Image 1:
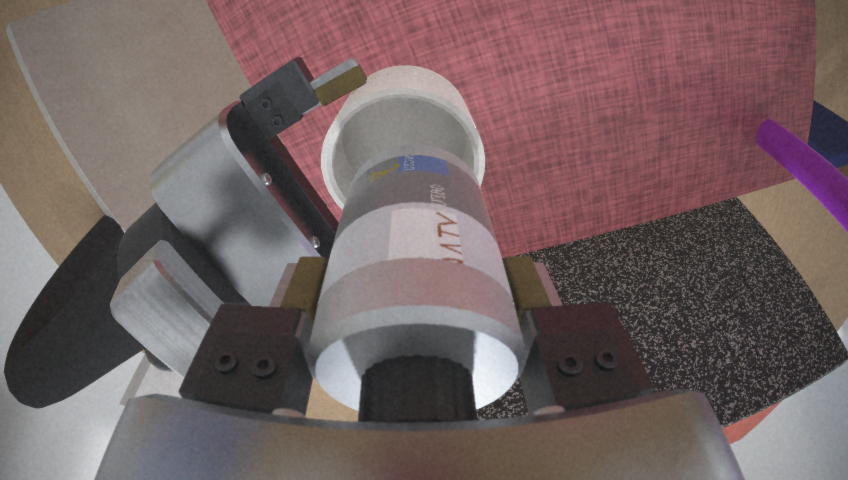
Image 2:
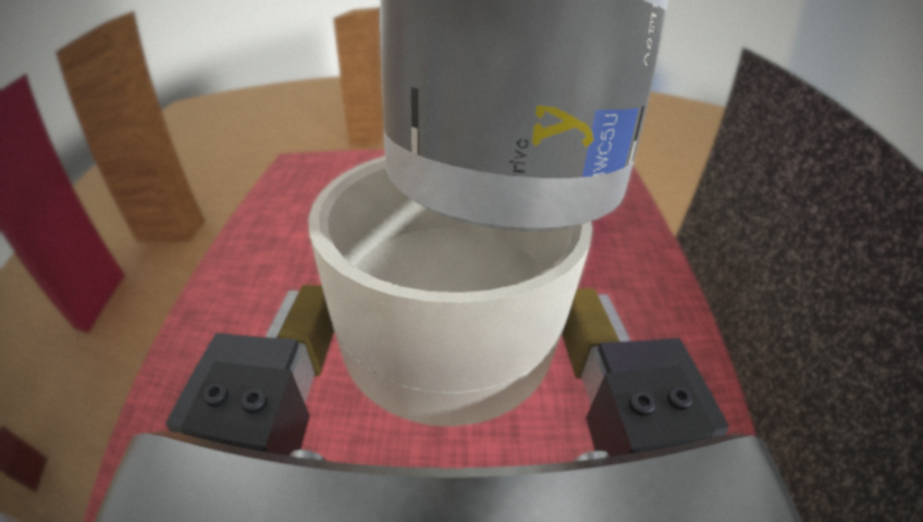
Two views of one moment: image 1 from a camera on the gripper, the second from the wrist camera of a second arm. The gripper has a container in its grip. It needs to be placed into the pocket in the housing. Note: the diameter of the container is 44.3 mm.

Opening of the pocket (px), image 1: (402, 168)
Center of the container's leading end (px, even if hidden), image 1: (414, 203)
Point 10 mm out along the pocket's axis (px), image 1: (401, 183)
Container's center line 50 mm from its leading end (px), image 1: (416, 326)
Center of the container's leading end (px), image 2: (506, 171)
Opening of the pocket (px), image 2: (451, 201)
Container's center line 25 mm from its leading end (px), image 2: (519, 37)
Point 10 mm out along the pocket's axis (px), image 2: (452, 154)
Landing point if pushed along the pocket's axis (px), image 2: (502, 203)
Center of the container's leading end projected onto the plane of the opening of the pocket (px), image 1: (414, 192)
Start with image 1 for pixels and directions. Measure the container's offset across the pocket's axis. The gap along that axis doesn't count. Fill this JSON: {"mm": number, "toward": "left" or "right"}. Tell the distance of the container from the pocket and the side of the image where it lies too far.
{"mm": 4.4, "toward": "right"}
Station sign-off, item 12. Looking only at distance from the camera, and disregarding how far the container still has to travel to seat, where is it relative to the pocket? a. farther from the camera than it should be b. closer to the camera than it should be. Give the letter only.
a
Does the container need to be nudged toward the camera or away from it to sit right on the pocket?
Toward it
